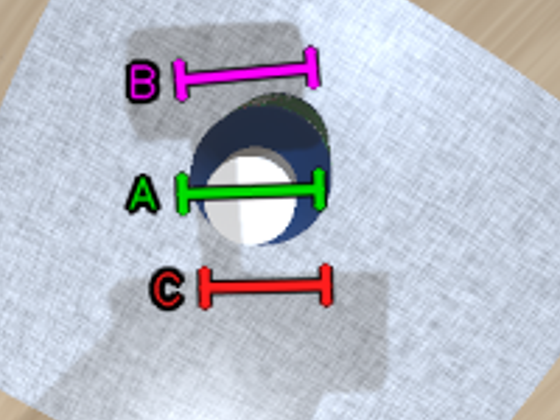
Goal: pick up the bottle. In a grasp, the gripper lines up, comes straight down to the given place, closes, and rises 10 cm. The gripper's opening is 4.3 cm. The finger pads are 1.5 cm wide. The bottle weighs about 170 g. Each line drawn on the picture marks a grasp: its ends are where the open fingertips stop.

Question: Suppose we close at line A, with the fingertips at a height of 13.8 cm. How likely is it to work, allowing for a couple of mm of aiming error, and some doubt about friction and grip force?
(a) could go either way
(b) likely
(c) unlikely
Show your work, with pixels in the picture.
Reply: Open fingertips: (182, 194) and (319, 189)
Way in: clear.
The fingers overlap it by 0.5 cm from their tips.
Width at the pads: 2.7 cm
Once gripped, the pads press on it head-on.
Weight: about 170 g
Center of mass: (268, 161), 0.2 cm horizontally from the middle of where it's gripped
The pads can hold that.
Answer: b
